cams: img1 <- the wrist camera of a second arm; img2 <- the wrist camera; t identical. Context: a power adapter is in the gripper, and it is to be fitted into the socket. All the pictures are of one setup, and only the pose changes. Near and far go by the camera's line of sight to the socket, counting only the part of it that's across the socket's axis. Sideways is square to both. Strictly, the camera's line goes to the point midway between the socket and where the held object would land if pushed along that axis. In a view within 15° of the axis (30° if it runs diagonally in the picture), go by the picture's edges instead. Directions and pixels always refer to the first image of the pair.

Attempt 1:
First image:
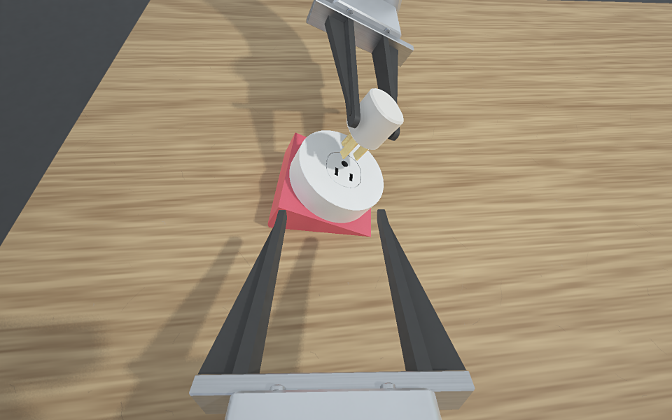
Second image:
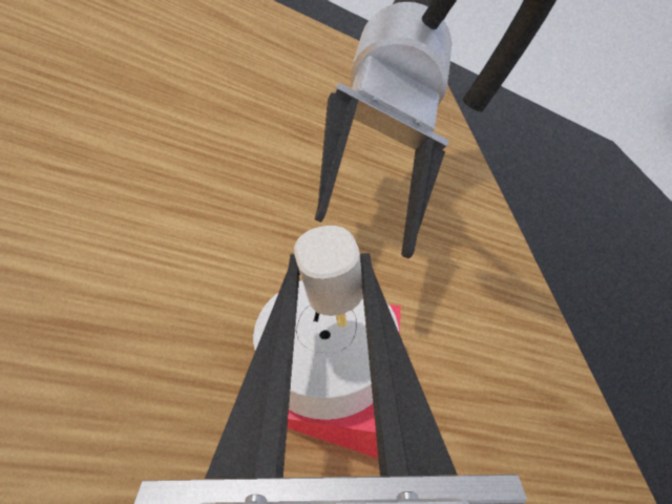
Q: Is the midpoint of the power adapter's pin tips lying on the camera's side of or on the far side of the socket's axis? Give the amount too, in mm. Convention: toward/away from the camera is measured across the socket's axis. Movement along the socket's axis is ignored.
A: Far side, 0.2 mm
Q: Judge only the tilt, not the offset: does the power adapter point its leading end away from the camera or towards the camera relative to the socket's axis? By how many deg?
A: Towards, 6.4 deg
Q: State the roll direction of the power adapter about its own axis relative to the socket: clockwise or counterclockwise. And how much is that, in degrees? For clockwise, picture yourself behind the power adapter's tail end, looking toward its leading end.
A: Counterclockwise, 24.3 deg
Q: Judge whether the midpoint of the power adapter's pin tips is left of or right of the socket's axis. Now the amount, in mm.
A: Left, 7.7 mm
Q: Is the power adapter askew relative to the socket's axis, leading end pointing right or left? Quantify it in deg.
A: Left, 3.5 deg

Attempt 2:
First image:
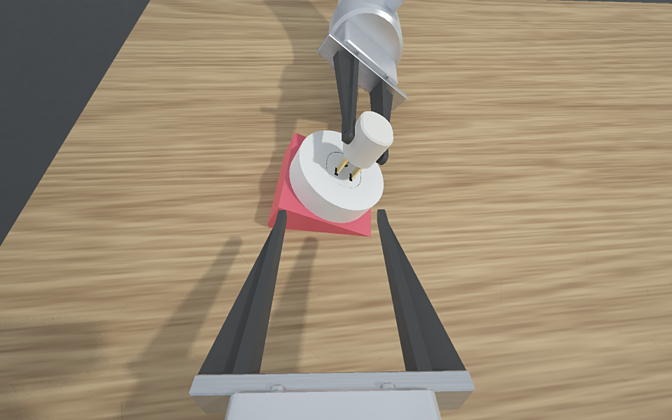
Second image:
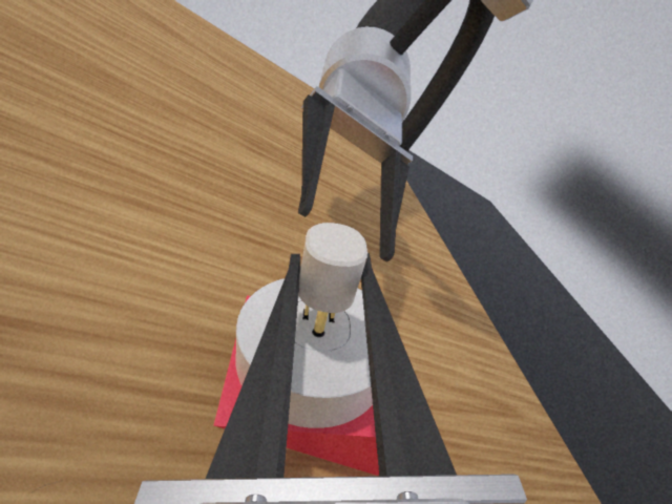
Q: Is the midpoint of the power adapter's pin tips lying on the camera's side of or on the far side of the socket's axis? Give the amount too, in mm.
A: Camera's side, 0.2 mm
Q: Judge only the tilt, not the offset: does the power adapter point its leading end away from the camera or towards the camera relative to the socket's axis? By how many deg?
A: 0.0 deg
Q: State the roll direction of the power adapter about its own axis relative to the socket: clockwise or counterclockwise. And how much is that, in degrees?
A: 0.0 deg
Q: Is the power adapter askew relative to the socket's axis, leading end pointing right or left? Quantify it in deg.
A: Right, 1.3 deg

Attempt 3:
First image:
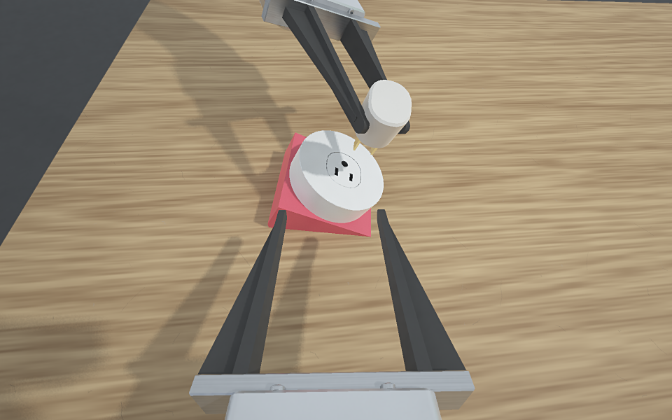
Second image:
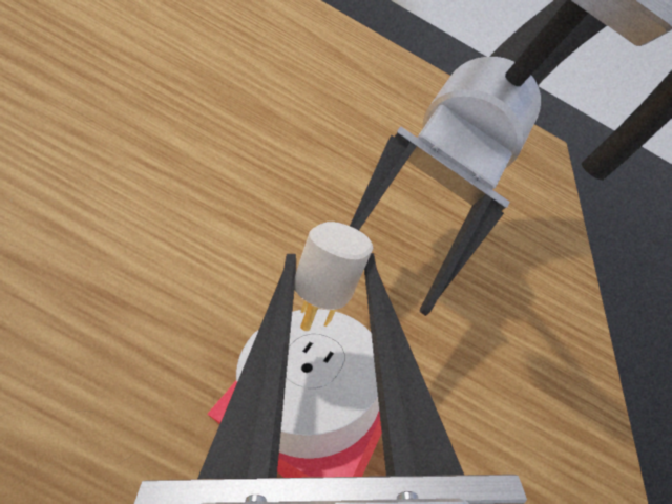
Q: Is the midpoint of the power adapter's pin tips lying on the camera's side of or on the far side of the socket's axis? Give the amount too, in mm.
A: Far side, 1.1 mm
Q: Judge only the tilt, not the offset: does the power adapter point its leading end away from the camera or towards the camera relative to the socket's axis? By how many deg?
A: Away, 19.9 deg
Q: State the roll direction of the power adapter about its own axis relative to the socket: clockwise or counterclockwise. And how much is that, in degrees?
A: Counterclockwise, 2.2 deg
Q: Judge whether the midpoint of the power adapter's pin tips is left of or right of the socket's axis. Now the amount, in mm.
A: Left, 1.7 mm
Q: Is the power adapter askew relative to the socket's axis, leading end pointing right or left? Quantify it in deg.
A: Right, 3.2 deg
